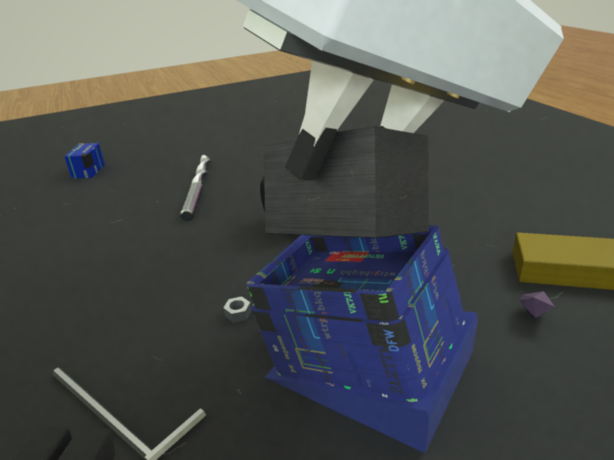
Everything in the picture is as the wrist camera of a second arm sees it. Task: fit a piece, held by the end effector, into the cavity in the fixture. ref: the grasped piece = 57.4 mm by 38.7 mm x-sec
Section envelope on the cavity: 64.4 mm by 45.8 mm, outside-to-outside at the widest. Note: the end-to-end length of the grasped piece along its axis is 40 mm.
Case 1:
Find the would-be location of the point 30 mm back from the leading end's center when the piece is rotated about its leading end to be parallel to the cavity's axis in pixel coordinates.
[324, 167]
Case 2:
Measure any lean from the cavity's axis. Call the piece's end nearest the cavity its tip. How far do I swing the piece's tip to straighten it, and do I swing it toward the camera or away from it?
18°, away from the camera
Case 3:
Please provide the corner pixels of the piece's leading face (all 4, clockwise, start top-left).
[265, 233], [323, 229], [428, 232], [375, 238]
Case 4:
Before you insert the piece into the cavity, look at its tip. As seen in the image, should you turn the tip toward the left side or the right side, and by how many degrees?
The right side, 17 degrees
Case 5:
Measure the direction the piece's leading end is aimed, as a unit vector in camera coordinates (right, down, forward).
[0.02, 1.00, 0.06]
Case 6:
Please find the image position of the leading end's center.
[345, 232]
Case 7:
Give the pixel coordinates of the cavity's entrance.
[340, 255]
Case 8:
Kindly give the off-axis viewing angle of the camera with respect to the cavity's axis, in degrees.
65 degrees
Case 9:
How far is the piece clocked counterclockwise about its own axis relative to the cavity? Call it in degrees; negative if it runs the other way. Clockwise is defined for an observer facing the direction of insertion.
-5
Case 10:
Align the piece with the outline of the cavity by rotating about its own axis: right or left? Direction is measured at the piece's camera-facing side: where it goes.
right
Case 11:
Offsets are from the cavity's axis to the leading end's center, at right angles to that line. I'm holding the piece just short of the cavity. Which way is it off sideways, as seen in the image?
Right.
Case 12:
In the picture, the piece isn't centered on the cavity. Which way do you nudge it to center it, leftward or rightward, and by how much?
Leftward, 4.9 mm
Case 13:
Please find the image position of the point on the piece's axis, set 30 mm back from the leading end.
[344, 161]
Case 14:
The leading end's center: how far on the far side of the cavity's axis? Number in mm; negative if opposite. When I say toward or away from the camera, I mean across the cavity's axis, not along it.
-3.4
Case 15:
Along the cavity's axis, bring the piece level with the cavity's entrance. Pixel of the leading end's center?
[352, 255]
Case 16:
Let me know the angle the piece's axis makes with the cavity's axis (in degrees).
25 degrees
